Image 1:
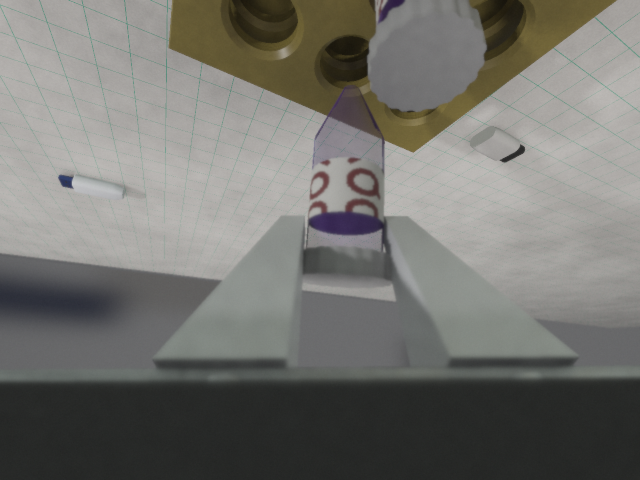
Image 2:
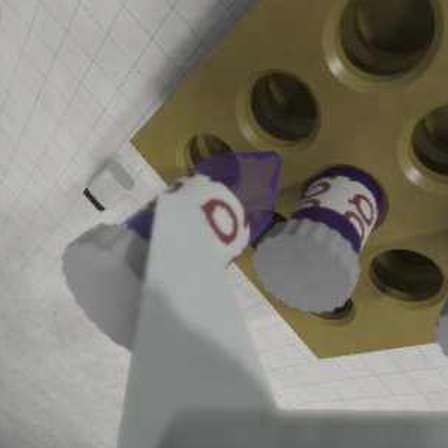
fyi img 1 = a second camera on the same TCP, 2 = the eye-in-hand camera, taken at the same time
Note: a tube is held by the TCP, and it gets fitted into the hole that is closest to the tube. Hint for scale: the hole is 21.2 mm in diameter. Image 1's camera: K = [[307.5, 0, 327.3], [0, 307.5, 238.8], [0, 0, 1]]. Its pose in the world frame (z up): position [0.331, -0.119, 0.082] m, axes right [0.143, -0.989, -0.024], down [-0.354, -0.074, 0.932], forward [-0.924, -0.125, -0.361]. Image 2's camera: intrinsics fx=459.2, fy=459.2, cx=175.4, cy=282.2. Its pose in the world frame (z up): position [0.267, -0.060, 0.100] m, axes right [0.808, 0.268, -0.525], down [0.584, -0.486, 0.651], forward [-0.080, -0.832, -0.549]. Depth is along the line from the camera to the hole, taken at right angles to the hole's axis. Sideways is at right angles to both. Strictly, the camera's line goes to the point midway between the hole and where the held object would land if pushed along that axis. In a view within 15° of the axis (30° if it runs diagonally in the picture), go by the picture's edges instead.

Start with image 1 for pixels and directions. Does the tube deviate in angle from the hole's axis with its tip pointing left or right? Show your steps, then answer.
Tip at [351, 91]
50 mm back along its center line: [344, 246]
If it were straight, that would be at [352, 241]
The difference has a component of 8.2 px left
At about 3.85 px/mm, that's 8.2 / 3.85 = 2.1 mm
Its rear end leans asin(2.1 / 50) = 2° that way, so its tip points right
=> Right

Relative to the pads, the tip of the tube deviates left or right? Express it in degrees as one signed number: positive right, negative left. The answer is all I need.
4

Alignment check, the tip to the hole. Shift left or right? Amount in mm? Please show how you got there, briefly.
Tip at [351, 91], hole at [349, 69]
Gap along the axis ≈ 18.1 mm
Pushed straight in, it lands at [351, 49]
Its miss has a component of 1.8 px right
Scale that way ≈ 2.92 px/mm
Offset = 1.8 / 2.92 = 0.6 mm
=> Left, 0.6 mm

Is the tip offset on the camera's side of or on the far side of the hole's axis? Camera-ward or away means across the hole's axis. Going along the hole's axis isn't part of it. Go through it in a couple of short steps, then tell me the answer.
Image 1: tip at [351, 91], hole at [349, 69]
Image 2: tip at [272, 160], hole at [276, 115]
Let g be the gap along the axis, d the offset away from image 1's camera, and s the offset to the right in image 1
s ≈ 0.6 mm
In image 1 it looks 6.0 mm out along the axis: 0.64 g + 0.77 d = 6.0
In image 2 it looks 6.9 mm across the axis (right is positive): -0.92 d + 0.4 s = 6.9
Solving: g = 18.1 mm, d = -7.2 mm
=> Camera's side

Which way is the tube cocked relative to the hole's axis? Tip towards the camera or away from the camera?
Towards

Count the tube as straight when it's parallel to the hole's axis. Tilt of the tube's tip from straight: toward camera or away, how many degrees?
Toward, 6°

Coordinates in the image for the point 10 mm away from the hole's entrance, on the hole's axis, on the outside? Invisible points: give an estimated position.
[349, 90]

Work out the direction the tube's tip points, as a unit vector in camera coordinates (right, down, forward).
[0.06, -0.96, 0.27]

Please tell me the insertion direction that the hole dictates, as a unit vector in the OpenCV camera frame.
[0.02, -0.93, 0.36]

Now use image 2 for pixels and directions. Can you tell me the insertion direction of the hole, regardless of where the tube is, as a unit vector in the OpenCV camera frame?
[0.52, -0.65, 0.55]

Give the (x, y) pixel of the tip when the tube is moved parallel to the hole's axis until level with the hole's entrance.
[299, 127]

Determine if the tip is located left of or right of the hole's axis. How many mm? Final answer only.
Right, 7.0 mm

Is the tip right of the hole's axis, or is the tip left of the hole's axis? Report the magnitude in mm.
Right, 7.0 mm
